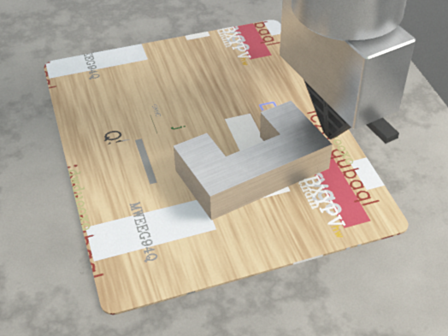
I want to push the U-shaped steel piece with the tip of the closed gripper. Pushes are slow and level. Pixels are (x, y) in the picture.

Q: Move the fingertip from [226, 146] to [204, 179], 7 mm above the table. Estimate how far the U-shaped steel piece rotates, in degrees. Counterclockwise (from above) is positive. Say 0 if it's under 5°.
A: 17
